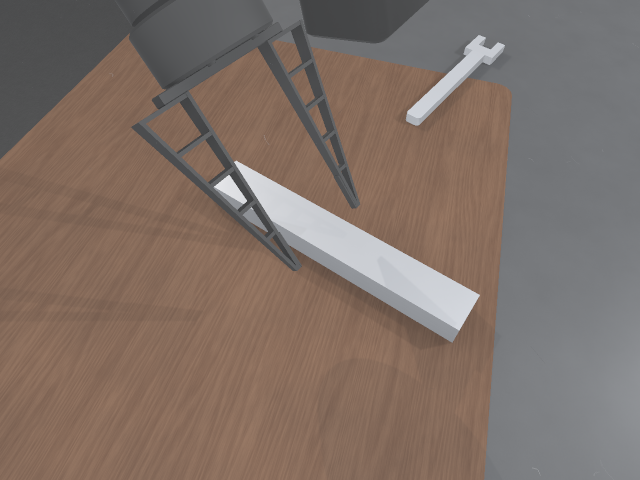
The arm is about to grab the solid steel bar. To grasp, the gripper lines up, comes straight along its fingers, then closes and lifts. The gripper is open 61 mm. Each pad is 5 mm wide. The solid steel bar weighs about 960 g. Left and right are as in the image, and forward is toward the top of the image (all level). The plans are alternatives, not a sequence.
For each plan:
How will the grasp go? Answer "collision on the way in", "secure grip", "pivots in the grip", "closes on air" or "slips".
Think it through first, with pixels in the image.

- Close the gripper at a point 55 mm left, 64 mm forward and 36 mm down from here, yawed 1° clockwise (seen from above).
Open fingertips: (228, 221) and (280, 178)
Their height above the table: 7 mm
Way in: clear.
The fingers overlap it by 16 mm from their tips.
Width at the pads: 33 mm
Once gripped, the pads press on it head-on.
Weight: about 960 g
Center of mass: (333, 242)
That's more twist than the pads can resist.
Answer: pivots in the grip

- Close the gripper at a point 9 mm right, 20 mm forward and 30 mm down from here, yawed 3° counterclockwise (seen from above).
Open fingertips: (314, 267) and (359, 214)
Their height above the table: 12 mm
Way in: clear.
The fingers overlap it by 9 mm from their tips.
Width at the pads: 32 mm
Once gripped, the pads press on it head-on.
Weight: about 960 g
Center of mass: (333, 242)
The pads can hold that.
Answer: secure grip

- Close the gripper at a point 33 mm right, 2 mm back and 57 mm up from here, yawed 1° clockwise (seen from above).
Open fingertips: (361, 208) and (419, 149)
Their height above the table: 100 mm
Way in: clear.
Between the pads: nothing. They close 105 mm short of it.
Answer: closes on air

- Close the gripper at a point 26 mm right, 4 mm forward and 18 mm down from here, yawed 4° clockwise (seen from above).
Open fingertips: (336, 275) and (389, 223)
Their height above the table: 24 mm
Way in: clear.
Between the pads: nothing. They close 7 mm short of it.
Answer: closes on air

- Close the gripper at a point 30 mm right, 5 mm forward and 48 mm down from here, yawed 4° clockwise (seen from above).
Open fingertips: (339, 297) and (388, 247)
Their height above the table: -6 mm
Way in: a finger hits the table at (382, 236).
Answer: collision on the way in

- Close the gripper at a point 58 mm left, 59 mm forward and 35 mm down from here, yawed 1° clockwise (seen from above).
Open fingertips: (224, 225) and (276, 181)
Their height above the table: 7 mm
Way in: clear.
The fingers overlap it by 16 mm from their tips.
Width at the pads: 33 mm
Once gripped, the pads press on it about 5° from head-on.
Weight: about 960 g
Center of mass: (333, 242)
That's more twist than the pads can resist.
Answer: pivots in the grip

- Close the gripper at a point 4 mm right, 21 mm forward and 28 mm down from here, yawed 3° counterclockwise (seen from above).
Open fingertips: (307, 264) and (353, 211)
Their height above the table: 15 mm
Way in: clear.
The fingers overlap it by 6 mm from their tips.
Width at the pads: 32 mm
Once gripped, the pads press on it head-on.
Weight: about 960 g
Center of mass: (333, 242)
The pads can hold that.
Answer: secure grip

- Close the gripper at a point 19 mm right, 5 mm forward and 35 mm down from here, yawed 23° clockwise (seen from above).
Open fingertips: (315, 279) and (385, 245)
Their height above the table: 7 mm
Way in: clear.
The fingers overlap it by 16 mm from their tips.
Width at the pads: 40 mm
Once gripped, the pads press on it about 25° from head-on.
Weight: about 960 g
Center of mass: (333, 242)
That's more twist than the pads can resist.
Answer: pivots in the grip
